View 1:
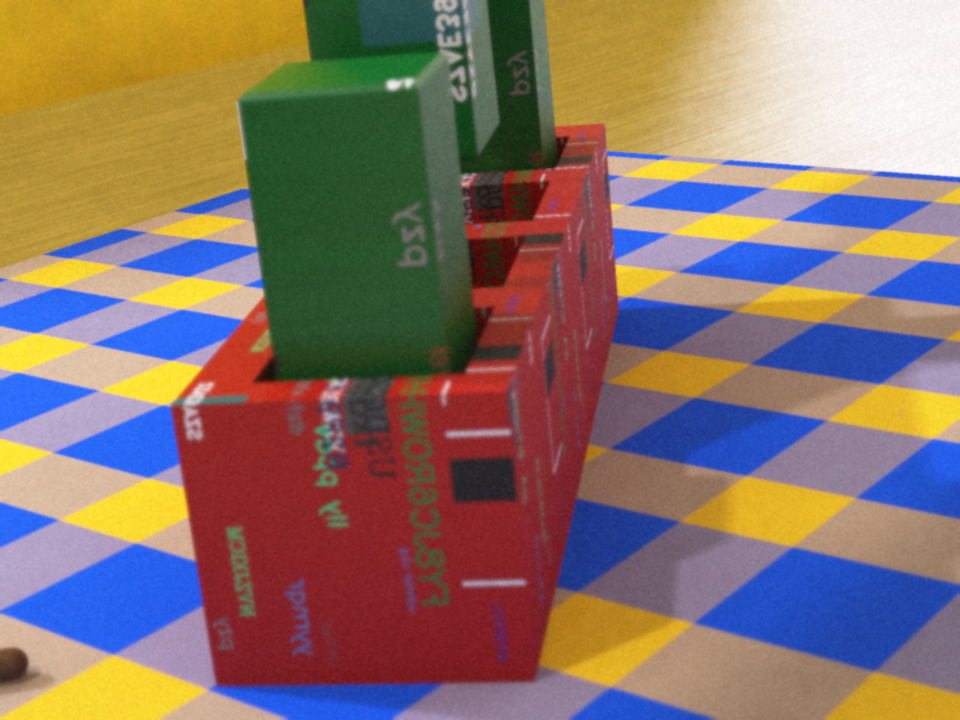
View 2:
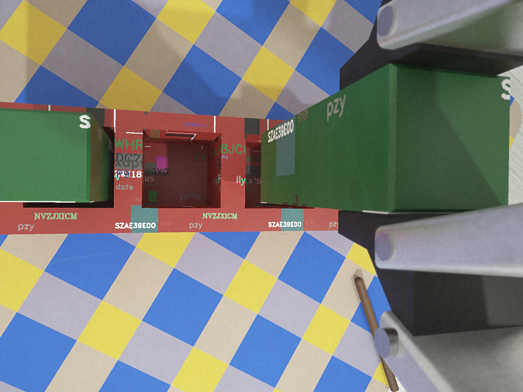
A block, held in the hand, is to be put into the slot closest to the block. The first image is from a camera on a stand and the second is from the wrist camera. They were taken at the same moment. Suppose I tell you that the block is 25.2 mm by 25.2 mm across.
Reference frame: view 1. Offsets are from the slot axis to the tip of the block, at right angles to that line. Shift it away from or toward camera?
Toward
